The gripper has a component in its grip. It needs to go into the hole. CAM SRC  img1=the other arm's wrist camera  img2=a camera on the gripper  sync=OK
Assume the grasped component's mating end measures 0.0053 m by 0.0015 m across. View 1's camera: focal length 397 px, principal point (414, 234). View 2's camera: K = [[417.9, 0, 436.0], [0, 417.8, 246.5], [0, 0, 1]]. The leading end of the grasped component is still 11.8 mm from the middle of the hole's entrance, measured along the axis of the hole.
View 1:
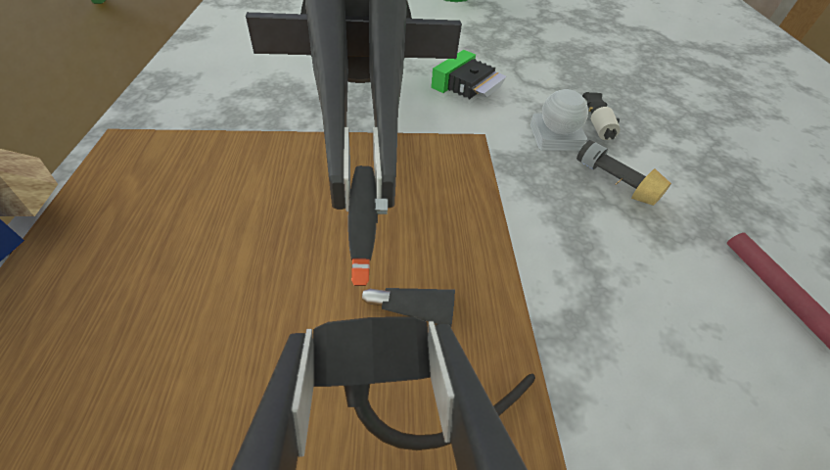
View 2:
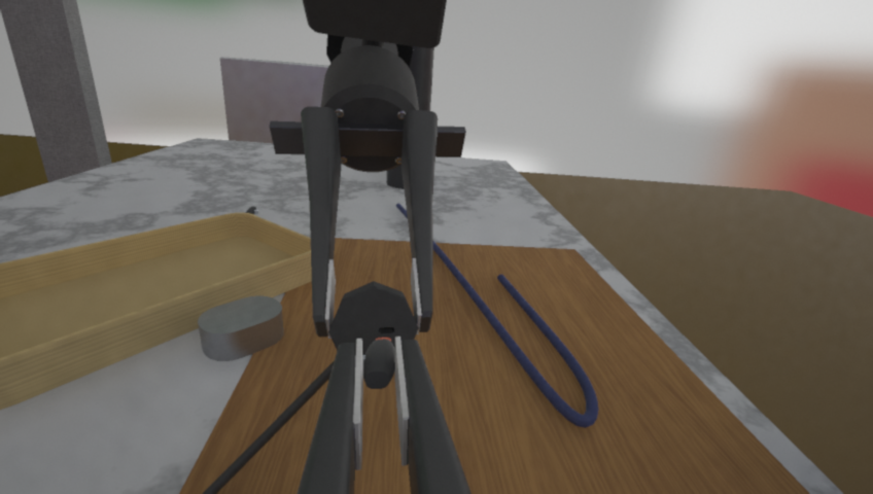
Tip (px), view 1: (360, 285)
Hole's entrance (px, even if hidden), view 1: (355, 325)
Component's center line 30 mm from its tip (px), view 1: (363, 195)
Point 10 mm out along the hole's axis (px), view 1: (354, 291)
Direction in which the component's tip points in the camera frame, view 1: [0.01, 0.94, -0.33]
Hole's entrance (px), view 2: (386, 330)
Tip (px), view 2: (383, 339)
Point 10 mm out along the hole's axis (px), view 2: (387, 337)
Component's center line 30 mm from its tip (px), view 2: (379, 367)
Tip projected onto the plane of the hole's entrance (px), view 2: (382, 331)
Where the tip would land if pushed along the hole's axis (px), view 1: (361, 324)

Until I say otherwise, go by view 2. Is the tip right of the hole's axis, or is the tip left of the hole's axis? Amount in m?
Left, 0.0016 m

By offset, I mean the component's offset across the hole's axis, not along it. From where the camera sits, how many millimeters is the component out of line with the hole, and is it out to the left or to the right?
1.6 mm, to the left

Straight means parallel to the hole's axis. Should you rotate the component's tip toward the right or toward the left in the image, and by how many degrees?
Toward the left, 4°

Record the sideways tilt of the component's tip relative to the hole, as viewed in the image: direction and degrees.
Right, 4°

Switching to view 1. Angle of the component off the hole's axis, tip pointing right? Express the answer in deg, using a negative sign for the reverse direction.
-4

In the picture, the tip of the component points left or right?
left

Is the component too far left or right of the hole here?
right

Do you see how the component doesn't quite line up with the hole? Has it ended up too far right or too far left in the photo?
It's ended up too far right.
